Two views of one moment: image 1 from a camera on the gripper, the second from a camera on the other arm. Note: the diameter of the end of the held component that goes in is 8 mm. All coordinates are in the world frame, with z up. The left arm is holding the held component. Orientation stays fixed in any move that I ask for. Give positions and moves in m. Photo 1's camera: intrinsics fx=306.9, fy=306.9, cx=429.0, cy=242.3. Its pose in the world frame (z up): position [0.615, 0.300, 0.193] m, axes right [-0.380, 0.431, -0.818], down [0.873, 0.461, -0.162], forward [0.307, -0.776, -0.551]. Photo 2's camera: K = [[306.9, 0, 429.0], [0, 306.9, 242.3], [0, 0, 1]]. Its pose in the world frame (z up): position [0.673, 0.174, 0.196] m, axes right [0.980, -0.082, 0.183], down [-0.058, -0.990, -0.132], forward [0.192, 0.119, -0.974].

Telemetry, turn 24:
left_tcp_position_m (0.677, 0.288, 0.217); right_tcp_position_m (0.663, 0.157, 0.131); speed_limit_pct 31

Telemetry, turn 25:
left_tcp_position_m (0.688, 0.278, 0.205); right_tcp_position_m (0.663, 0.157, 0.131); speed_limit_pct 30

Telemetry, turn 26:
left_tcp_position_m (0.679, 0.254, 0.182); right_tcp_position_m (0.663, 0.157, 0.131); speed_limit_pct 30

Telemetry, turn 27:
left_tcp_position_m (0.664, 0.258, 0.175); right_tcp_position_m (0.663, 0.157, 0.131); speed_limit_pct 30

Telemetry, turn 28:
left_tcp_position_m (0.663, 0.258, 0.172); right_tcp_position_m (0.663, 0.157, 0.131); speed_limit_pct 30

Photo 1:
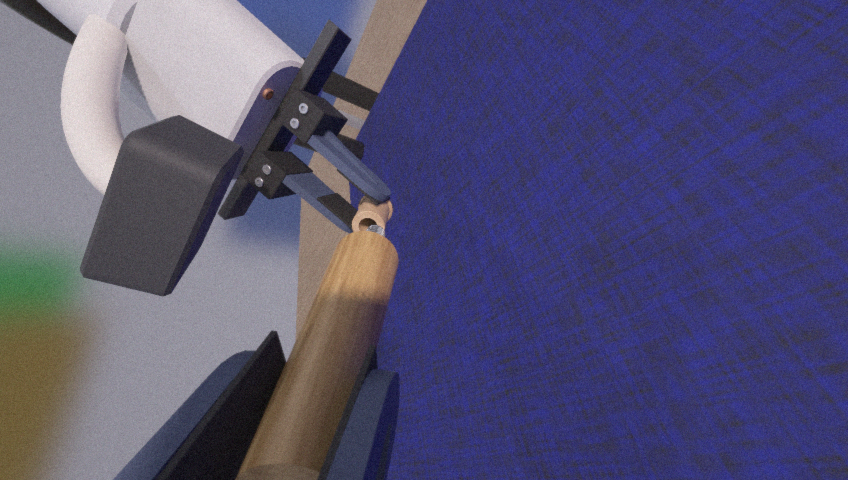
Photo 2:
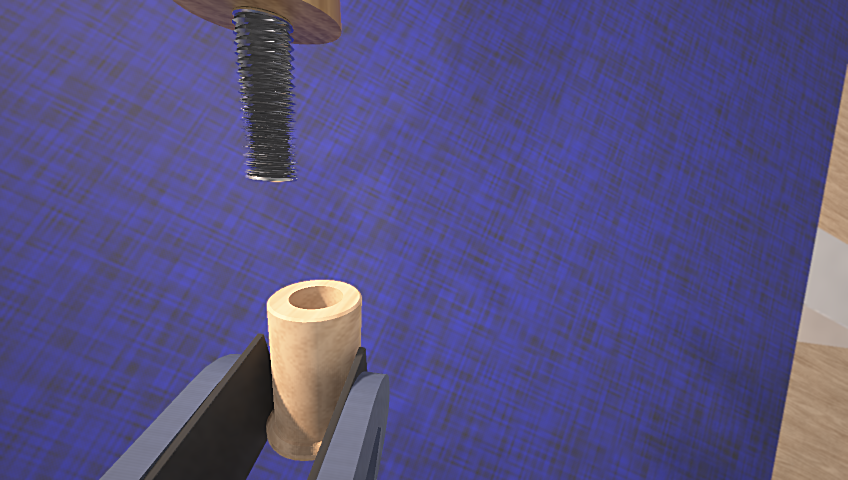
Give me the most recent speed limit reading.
30%

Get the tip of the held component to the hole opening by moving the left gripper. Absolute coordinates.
(0.668, 0.238, 0.168)

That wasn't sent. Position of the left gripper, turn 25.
(0.688, 0.278, 0.205)

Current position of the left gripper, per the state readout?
(0.663, 0.258, 0.172)
